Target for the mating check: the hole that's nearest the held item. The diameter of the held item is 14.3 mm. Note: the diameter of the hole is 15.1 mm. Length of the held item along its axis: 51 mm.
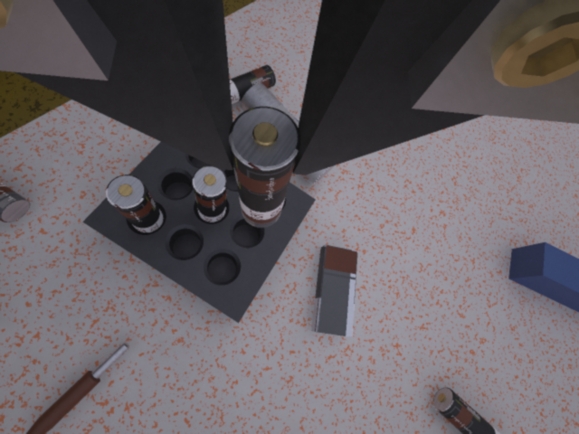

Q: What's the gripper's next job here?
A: Swing the held item's back end 6.8° right and 2.3° toward the top of the picture, pivoting on its leading end. Shift the held item 5.2 mm toward the top of the picture. Then slide it straight in.
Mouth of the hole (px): (247, 230)
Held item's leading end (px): (261, 208)
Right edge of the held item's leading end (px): (281, 209)
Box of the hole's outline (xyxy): [233, 217, 261, 244]
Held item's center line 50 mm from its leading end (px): (265, 136)
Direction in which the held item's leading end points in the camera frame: [-0.11, 0.26, 0.96]
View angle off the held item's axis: 16.7°
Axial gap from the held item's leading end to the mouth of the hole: 52.9 mm
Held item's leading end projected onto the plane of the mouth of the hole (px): (248, 240)
